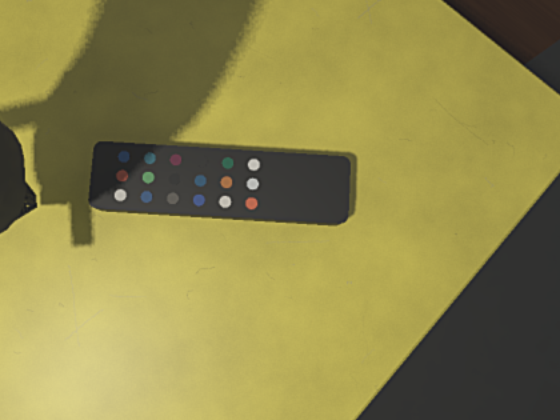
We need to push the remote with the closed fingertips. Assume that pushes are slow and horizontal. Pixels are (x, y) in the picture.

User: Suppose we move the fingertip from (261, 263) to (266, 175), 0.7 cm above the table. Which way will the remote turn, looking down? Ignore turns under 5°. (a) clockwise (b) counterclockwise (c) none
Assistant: b
